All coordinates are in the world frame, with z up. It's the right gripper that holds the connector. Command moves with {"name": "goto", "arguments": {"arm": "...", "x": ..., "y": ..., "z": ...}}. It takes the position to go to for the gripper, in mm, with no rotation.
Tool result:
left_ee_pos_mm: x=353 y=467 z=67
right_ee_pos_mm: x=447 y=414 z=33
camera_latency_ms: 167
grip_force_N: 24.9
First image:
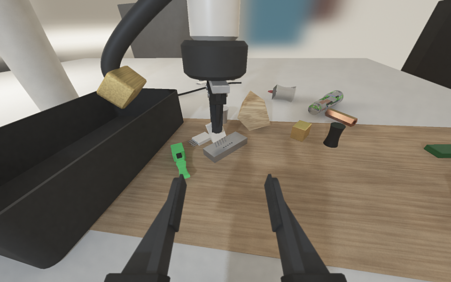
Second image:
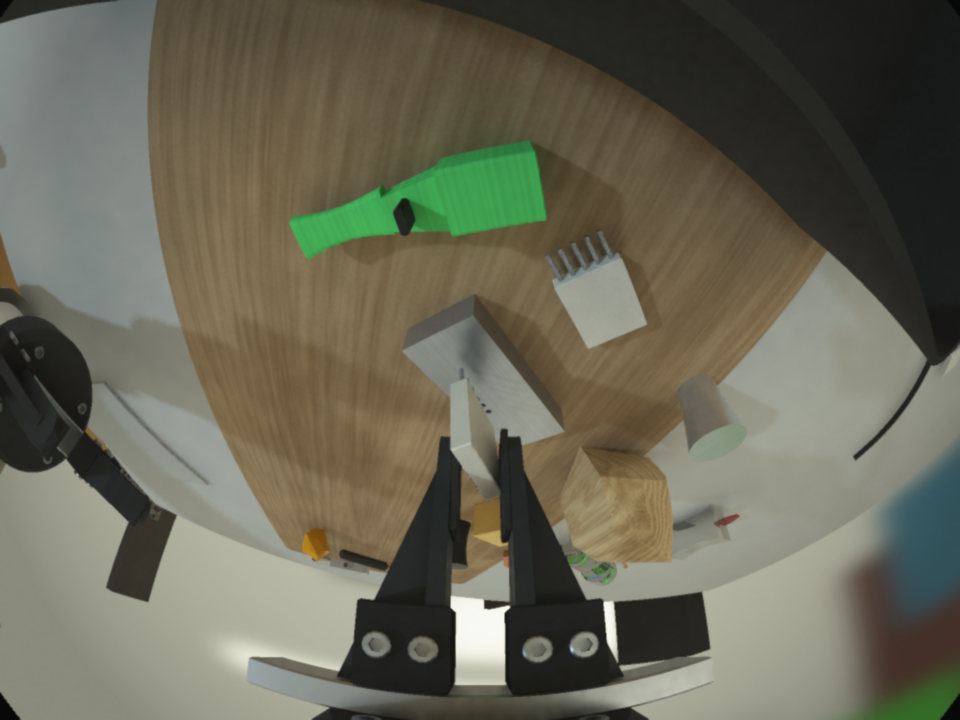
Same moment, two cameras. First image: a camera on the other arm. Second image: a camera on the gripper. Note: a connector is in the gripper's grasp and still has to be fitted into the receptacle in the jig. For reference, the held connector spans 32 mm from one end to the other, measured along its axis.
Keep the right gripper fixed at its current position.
{"name": "goto", "arguments": {"arm": "right", "x": 447, "y": 414, "z": 33}}
